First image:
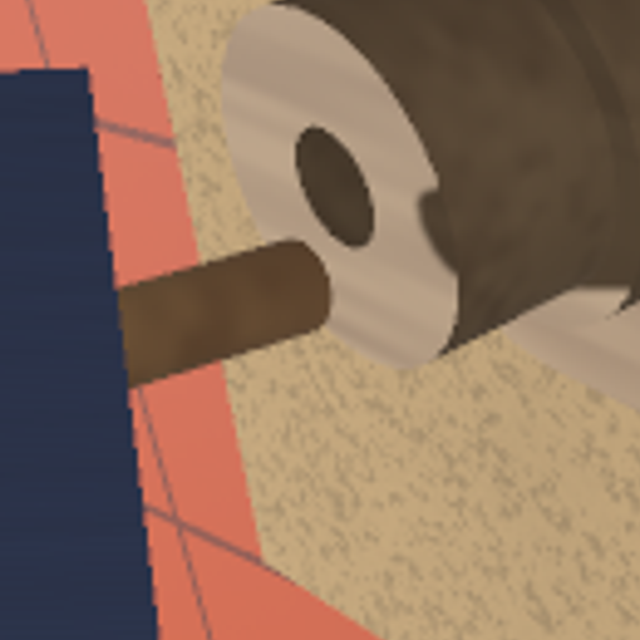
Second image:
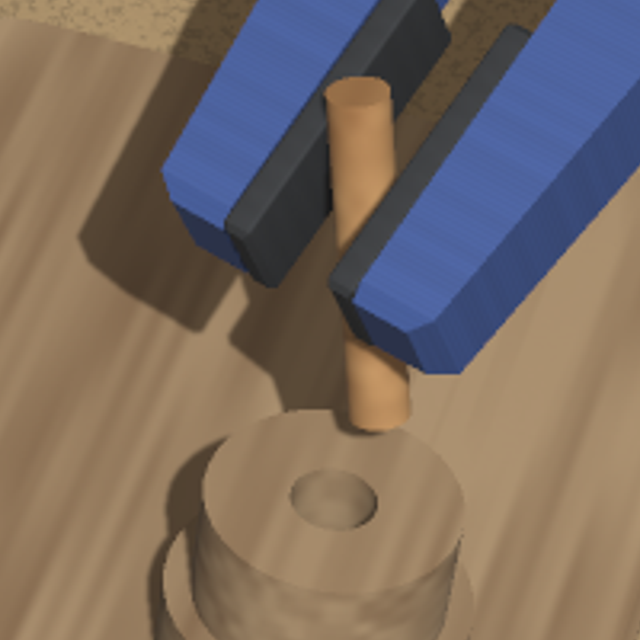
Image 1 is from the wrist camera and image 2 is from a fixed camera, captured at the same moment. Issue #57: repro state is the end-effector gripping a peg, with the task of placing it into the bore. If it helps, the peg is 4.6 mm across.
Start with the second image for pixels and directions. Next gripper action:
Tilt the peg's rear end 11° to the right and 10° toward the viewer, pivoting on its tip. Shift the peg 2.2 mm to the left and 4.0 mm toward the viewer. Then push it straight in.
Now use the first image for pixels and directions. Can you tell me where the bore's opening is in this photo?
(334, 187)
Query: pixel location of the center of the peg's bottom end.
(298, 285)
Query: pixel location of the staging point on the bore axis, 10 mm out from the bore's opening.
(167, 265)
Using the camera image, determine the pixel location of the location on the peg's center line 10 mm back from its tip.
(137, 334)
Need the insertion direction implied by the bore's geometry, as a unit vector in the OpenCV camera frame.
[0.84, -0.33, 0.43]
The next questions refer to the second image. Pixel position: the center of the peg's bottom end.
(379, 413)
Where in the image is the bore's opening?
(333, 499)
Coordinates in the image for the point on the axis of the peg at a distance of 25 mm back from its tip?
(359, 118)
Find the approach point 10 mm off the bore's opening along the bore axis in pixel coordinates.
(350, 402)
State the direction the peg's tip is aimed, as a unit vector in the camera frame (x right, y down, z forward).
[0.16, 0.83, 0.53]
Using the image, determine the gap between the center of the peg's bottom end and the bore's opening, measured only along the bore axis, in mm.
5.6 mm
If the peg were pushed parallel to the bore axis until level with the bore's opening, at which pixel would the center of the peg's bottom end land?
(370, 467)
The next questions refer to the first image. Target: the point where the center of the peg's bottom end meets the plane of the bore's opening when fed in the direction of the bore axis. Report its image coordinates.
(391, 240)
